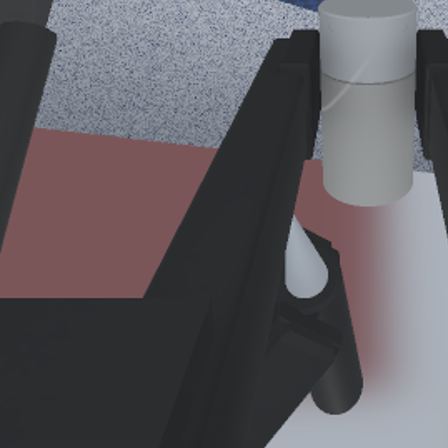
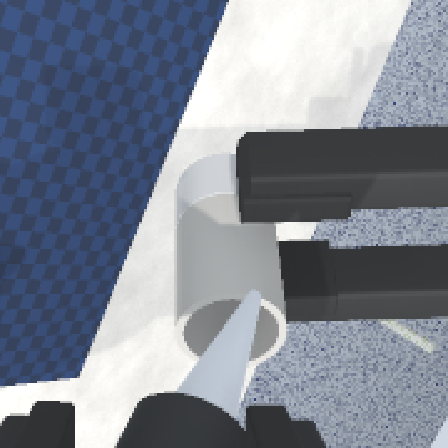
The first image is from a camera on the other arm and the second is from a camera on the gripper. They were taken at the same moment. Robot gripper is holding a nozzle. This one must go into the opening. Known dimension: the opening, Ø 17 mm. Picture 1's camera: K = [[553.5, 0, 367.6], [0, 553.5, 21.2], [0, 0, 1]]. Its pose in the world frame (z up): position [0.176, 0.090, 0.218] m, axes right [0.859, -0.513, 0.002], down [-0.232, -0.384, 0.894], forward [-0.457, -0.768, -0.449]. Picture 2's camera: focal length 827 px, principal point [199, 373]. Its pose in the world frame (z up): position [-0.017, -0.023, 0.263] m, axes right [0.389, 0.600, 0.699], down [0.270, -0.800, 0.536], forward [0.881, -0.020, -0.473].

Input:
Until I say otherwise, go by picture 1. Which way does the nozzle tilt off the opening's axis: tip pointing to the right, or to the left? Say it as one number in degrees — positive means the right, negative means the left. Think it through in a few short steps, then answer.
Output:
Tip at [290, 219]
50 mm back along its center line: [318, 319]
If it were straight, that would be at [298, 393]
The difference has a component of 18.8 px to the right
At about 3.87 px/mm, that's 18.8 / 3.87 = 4.9 mm
Its tail end leans asin(4.9 / 50) = 6° that way, so its tip points to the left
=> -6
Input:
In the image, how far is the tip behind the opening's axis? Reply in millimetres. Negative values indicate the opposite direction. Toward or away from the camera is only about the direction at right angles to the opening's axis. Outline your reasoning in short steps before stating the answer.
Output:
Picture 1: tip at [290, 219], opening at [368, 179]
Picture 2: tip at [255, 295], opening at [231, 333]
Let g be the gap along the axis, d the offset away from picture 1's camera, and s the offset to the right in picture 1
s ≈ -17.2 mm
In picture 1 it looks 8.4 mm out along the axis: 0.84 g - 0.54 d - 0.04 s = 8.4
In picture 2 it looks 4.1 mm across the axis (right is positive): -0.99 d - 0.12 s = 4.1
Solving: g = 7.9 mm, d = -2.1 mm
=> -2.1
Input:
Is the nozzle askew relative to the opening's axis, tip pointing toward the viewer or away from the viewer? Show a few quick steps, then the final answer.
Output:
Tip at [290, 219]
50 mm back along its center line: [318, 319]
If it were straight, that would be at [298, 393]
The difference has a component of 60.8 px away from the viewer
At about 3.31 px/mm, that's 60.8 / 3.31 = 18.4 mm
Its tail end leans asin(18.4 / 50) = 22° that way, so its tip points toward the viewer
=> Toward
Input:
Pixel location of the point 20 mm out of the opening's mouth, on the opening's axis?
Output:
[368, 254]
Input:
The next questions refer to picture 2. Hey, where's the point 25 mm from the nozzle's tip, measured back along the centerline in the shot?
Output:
[197, 423]
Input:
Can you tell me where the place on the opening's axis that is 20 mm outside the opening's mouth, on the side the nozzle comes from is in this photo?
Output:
[236, 424]
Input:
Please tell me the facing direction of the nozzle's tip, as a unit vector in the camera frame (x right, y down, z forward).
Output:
[0.36, -0.76, 0.54]
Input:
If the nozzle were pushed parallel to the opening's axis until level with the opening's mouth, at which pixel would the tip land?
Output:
[252, 261]
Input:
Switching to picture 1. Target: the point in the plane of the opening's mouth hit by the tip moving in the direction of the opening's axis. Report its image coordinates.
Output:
[289, 188]
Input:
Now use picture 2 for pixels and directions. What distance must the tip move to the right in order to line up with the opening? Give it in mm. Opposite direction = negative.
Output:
-4.4
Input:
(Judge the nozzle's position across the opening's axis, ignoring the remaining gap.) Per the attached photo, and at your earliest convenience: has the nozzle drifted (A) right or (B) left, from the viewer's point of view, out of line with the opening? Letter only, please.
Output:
A
